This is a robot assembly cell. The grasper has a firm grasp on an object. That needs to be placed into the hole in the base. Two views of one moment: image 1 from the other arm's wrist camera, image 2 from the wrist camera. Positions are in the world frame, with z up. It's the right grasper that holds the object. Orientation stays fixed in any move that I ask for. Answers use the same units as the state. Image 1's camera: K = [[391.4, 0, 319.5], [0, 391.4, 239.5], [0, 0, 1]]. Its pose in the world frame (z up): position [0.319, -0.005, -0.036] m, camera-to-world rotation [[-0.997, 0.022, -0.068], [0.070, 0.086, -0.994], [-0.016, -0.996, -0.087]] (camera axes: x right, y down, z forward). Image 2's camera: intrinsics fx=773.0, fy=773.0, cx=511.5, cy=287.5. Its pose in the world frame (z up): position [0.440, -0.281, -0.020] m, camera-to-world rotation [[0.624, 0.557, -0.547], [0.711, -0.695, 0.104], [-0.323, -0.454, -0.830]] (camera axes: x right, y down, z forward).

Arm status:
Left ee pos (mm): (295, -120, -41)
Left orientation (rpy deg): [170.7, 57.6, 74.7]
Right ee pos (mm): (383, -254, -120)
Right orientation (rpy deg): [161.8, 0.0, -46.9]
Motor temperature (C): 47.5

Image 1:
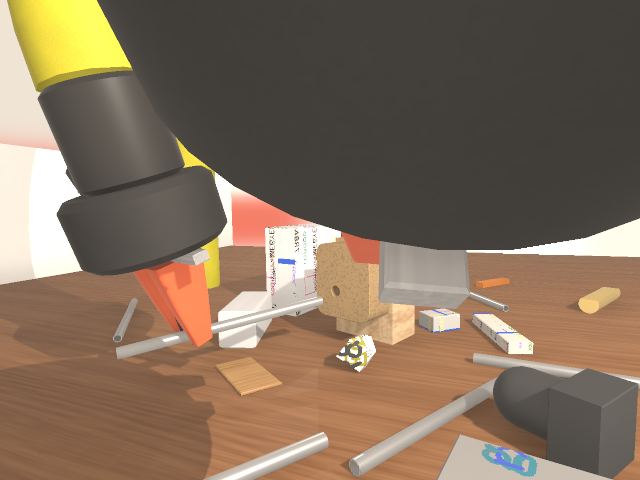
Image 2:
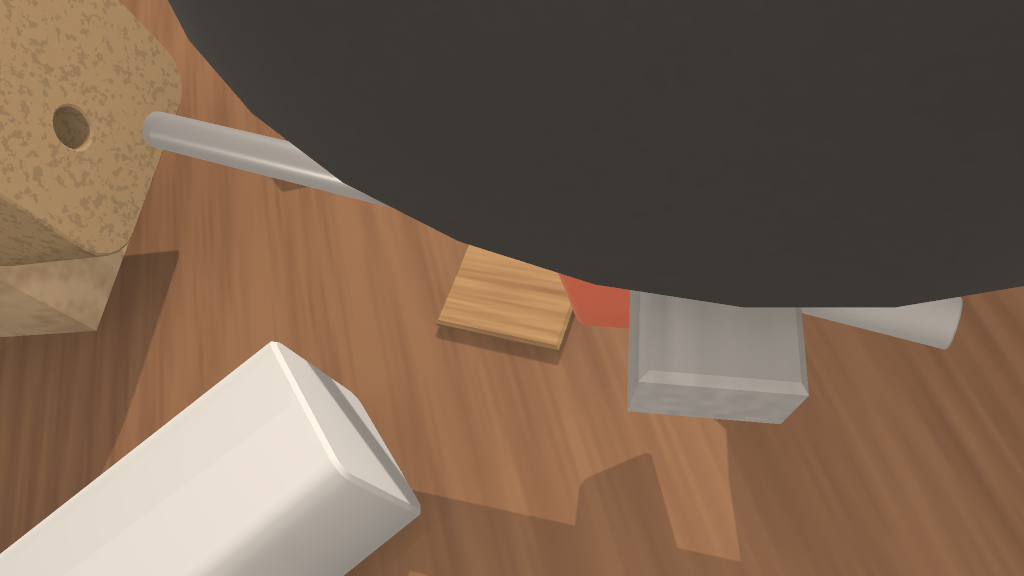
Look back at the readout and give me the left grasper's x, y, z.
(295, -120, -41)
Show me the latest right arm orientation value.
[161.8, 0.0, -46.9]
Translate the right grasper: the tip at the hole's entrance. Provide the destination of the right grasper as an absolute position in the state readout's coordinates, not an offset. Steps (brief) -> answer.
Now at (383, -254, -120)
Move by (-12, -11, 4)
x: 383 - 12 = 371
y: -254 - 11 = -265
z: -120 + 4 = -116
So: (371, -265, -116)
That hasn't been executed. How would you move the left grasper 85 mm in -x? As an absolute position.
(210, -120, -41)
